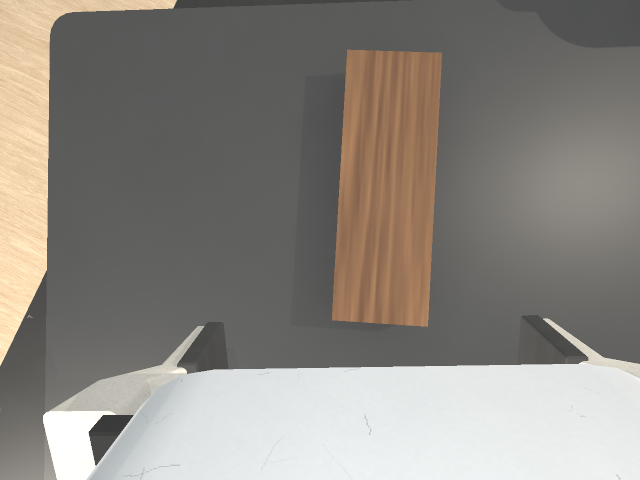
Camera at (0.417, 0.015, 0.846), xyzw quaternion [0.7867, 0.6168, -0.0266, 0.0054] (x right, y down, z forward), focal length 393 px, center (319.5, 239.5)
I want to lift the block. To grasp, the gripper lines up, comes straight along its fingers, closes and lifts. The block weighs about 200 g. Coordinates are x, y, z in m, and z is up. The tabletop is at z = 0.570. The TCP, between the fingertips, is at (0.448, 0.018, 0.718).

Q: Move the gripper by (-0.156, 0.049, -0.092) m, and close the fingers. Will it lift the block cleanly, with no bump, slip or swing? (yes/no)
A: no

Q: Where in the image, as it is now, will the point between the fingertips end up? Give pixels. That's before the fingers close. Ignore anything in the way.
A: (375, 14)

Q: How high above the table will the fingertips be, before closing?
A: 0.056 m
